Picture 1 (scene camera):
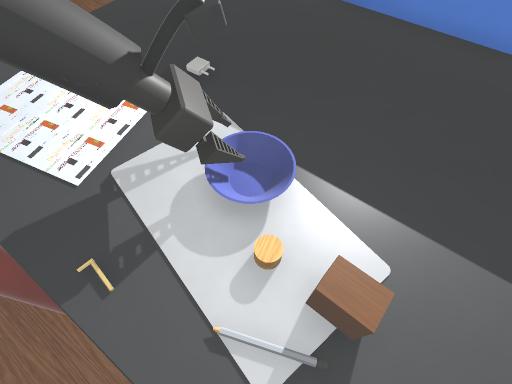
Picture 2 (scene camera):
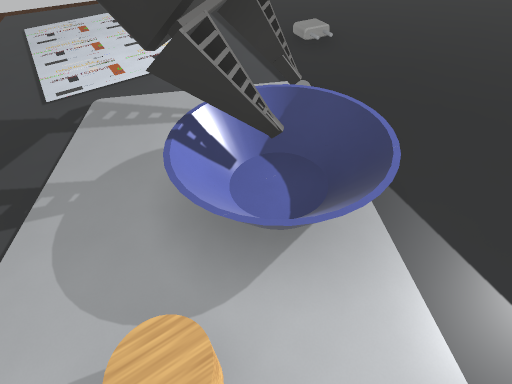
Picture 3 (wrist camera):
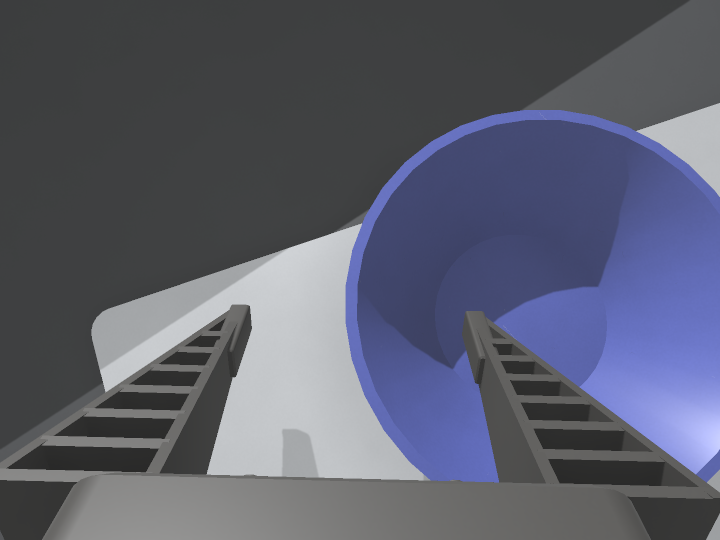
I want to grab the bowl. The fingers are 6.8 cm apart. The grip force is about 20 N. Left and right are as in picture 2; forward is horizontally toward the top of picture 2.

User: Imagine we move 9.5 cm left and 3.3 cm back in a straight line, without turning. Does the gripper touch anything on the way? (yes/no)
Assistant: yes
